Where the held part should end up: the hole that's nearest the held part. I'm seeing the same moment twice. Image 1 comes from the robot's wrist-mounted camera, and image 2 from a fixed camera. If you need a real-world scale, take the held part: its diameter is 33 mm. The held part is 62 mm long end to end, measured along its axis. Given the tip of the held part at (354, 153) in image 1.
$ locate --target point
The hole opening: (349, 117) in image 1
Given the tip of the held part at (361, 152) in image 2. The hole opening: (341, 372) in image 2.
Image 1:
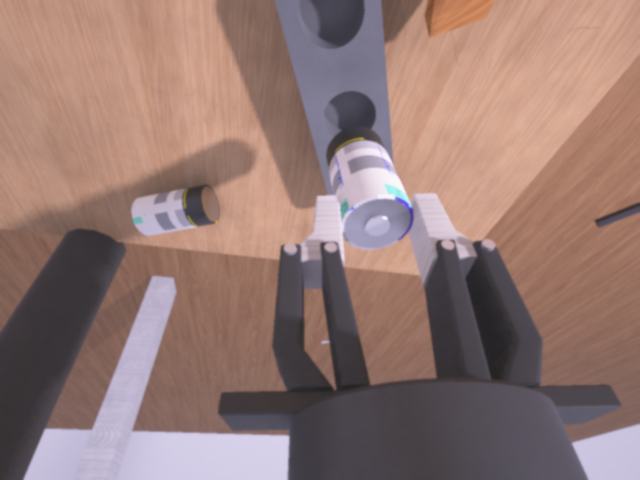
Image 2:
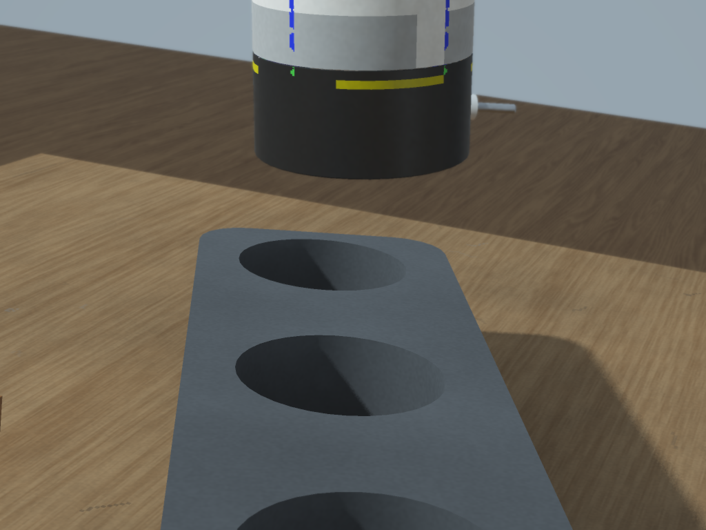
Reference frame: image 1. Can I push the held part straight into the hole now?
No. Swing the held part's rear end 4.8 degrees to the left, pivoting on its tip. Shift the held part 3.2 mm nearer to the camera. Then push it straight in.
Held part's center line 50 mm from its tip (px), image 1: (372, 209)
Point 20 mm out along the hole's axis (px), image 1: (352, 134)
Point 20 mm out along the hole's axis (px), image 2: (351, 252)
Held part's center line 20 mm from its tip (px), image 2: (362, 21)
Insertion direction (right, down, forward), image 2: [-0.09, 0.95, 0.29]
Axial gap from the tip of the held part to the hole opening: 35.3 mm
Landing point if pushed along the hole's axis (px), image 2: (342, 365)
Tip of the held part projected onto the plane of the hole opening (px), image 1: (349, 122)
